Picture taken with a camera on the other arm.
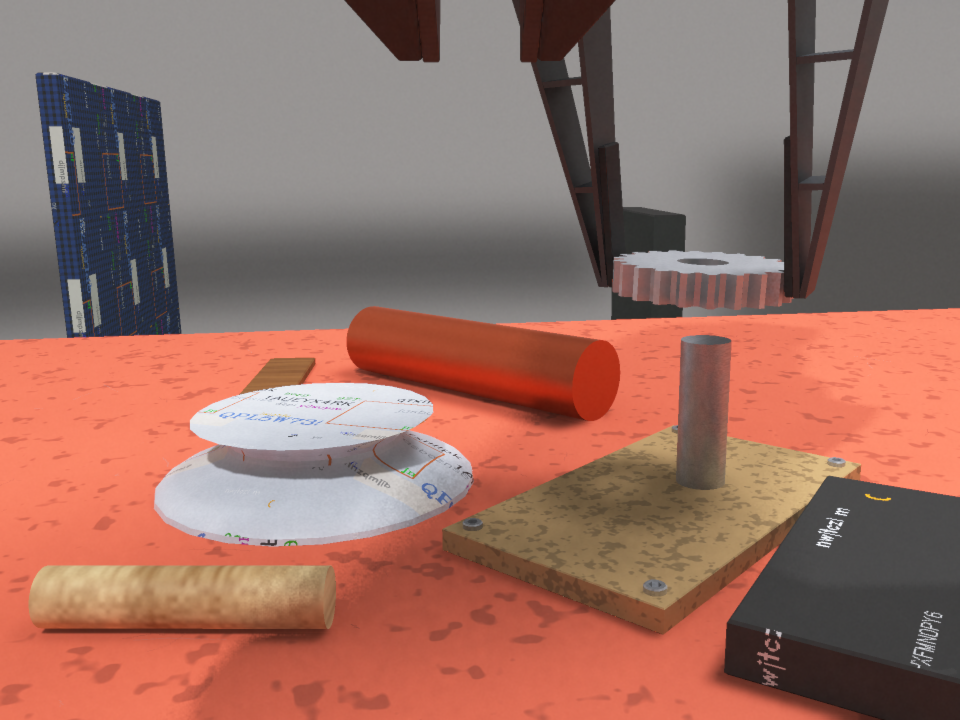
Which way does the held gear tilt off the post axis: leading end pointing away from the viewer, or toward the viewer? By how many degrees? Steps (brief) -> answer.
If it were straight, the held gear would be seen about 82° from end-on
It's seen about 81° from end-on
Its top leans 82 - 81 = 1° toward the viewer, so its leading end points away from the viewer
Final answer: Away, 1 degree

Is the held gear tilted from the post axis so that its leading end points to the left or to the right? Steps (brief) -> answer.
Leading end at (700, 292)
10 mm back along its center line: (703, 257)
If it were straight, that would be at (701, 257)
The difference has a component of 1.4 px to the right
At about 3.74 px/mm, that's 1.4 / 3.74 = 0.4 mm
Its top leans asin(0.4 / 10) = 2° that way, so its leading end points to the left
Final answer: Left

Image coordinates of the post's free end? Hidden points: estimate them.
(706, 339)

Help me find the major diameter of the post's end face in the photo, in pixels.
51 px

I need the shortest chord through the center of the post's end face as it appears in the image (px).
10 px

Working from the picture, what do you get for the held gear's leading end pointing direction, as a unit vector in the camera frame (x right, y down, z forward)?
[-0.01, 0.97, 0.25]

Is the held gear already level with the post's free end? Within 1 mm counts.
No

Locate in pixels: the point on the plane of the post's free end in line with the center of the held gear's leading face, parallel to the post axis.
(698, 337)

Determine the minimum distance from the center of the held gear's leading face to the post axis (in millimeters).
3.7 mm
